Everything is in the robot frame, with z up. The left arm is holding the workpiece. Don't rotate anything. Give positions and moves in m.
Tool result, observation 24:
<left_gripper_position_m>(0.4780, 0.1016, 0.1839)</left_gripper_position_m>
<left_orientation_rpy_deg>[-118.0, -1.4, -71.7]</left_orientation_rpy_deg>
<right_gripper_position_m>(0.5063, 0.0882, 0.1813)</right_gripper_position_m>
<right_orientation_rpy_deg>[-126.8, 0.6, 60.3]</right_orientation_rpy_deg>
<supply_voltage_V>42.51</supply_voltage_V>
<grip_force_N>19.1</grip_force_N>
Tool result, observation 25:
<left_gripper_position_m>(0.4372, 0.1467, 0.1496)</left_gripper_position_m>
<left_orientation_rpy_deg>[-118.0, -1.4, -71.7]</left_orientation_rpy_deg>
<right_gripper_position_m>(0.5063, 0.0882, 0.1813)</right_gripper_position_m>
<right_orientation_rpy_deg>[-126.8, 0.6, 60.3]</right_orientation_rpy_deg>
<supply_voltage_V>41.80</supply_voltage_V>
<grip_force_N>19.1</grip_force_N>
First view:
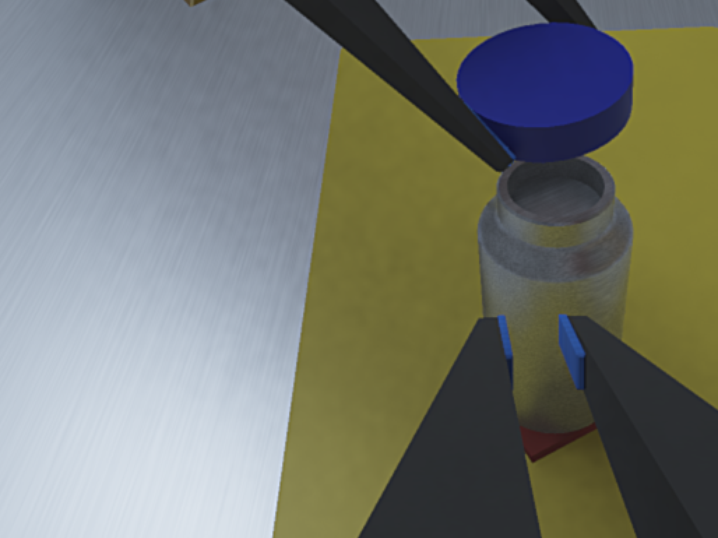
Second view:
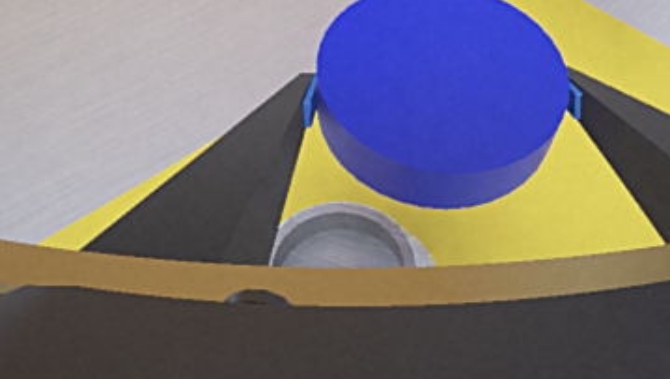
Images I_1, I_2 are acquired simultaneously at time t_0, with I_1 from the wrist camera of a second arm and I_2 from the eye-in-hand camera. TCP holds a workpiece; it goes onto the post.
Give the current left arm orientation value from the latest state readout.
[-118.0, -1.4, -71.7]

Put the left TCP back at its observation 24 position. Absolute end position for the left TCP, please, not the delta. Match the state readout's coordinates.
(0.4780, 0.1016, 0.1839)

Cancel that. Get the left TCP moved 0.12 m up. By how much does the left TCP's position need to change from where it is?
(0.0000, 0.0000, 0.1200)
